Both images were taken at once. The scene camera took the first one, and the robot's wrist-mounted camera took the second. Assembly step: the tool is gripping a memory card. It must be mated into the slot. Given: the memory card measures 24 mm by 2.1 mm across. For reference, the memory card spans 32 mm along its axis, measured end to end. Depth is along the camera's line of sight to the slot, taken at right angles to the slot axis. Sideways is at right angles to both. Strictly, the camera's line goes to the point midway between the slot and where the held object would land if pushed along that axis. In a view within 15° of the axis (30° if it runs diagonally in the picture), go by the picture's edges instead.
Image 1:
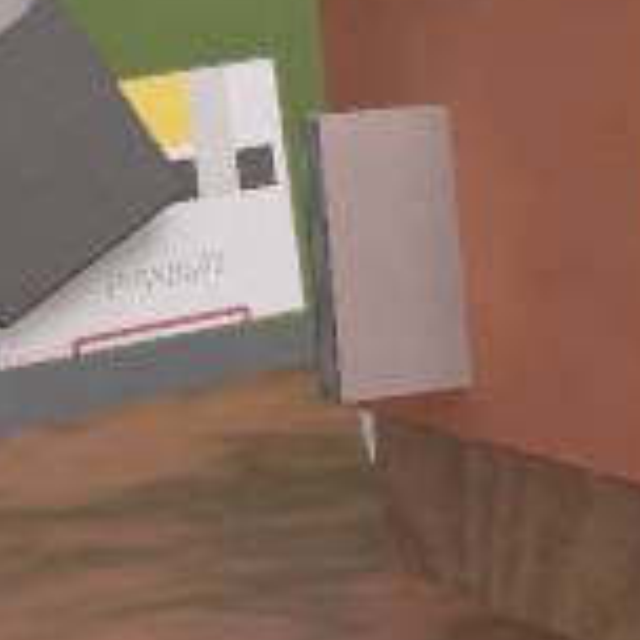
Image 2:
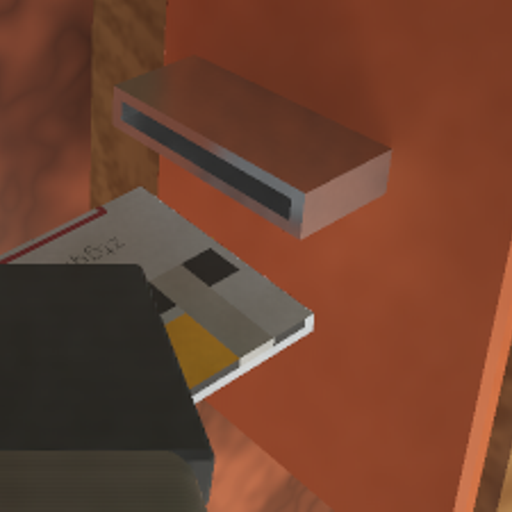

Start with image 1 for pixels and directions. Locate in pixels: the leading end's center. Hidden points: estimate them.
(284, 182)
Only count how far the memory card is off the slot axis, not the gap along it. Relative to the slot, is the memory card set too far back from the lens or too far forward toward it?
Too far forward toward the lens, 6.1 mm.
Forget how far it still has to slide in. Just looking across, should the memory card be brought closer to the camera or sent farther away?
farther away
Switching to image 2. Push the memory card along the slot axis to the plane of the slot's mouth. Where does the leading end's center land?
(253, 232)
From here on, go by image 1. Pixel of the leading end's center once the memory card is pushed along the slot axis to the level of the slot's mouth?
(333, 177)
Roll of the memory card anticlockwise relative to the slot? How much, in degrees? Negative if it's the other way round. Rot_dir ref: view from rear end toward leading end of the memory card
0
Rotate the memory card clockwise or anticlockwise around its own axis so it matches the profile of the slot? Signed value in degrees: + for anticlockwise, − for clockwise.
0
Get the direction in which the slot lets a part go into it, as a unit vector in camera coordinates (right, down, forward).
[0.93, -0.05, 0.36]
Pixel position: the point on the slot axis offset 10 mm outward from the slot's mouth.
(225, 270)
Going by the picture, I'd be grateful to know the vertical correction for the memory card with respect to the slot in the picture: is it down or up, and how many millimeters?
Down, 7.7 mm
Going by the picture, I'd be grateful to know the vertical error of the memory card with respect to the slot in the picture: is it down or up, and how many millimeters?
Up, 7.7 mm
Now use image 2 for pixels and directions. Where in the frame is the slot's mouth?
(197, 155)
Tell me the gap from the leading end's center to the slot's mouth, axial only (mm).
5.1 mm
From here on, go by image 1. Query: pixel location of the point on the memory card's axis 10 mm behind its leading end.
(191, 199)
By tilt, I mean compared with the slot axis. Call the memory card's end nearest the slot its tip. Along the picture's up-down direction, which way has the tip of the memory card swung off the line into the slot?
Upward
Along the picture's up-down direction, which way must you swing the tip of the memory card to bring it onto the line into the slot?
Downward
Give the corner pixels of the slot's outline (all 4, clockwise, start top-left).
(304, 133), (314, 133), (335, 386), (325, 383)
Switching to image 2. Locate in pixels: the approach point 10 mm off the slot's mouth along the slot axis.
(130, 185)
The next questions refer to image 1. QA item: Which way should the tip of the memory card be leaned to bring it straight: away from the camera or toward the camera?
The tip should be leaned 5° toward the camera.
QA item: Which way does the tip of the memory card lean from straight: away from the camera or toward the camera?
The tip leans 5° away from the camera.
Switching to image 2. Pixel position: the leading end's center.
(220, 250)
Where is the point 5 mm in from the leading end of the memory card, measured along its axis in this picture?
(183, 270)
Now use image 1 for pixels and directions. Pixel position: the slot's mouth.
(320, 258)
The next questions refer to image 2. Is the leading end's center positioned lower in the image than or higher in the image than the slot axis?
lower
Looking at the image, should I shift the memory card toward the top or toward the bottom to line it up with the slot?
Shift it toward the top of the image.
